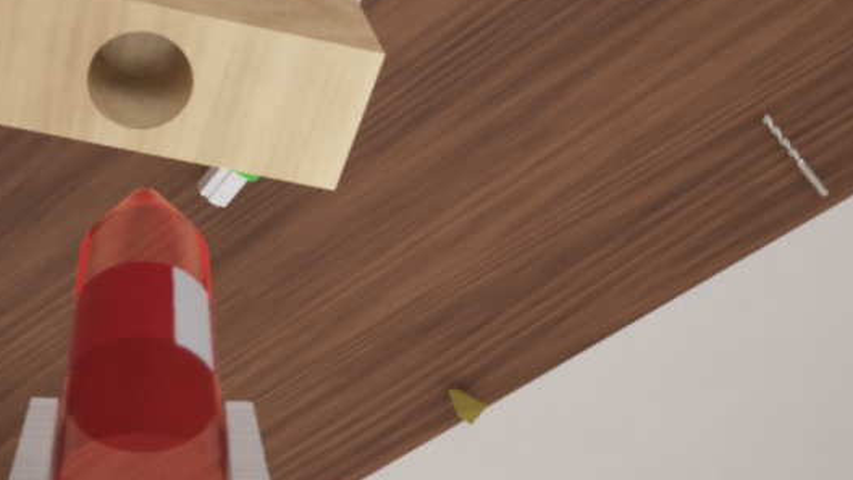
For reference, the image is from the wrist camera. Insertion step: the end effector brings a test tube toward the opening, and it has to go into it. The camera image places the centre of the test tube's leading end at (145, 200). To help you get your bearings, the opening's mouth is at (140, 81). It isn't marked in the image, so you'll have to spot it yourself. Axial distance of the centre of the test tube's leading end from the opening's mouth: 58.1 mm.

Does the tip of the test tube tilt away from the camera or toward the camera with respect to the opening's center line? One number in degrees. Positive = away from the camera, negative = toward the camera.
-0.4
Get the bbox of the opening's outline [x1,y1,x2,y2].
[87, 31, 193, 129]
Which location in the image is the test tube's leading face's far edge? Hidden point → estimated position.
(144, 212)
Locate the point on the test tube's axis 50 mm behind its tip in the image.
(142, 361)
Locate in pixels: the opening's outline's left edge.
(86, 79)
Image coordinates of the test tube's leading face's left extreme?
(130, 199)
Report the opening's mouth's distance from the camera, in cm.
24.7 cm
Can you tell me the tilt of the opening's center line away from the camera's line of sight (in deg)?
24.0°
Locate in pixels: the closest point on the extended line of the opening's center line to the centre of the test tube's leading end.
(135, 197)
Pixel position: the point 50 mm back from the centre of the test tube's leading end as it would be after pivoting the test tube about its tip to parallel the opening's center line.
(140, 359)
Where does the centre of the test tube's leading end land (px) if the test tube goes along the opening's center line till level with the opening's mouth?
(148, 84)
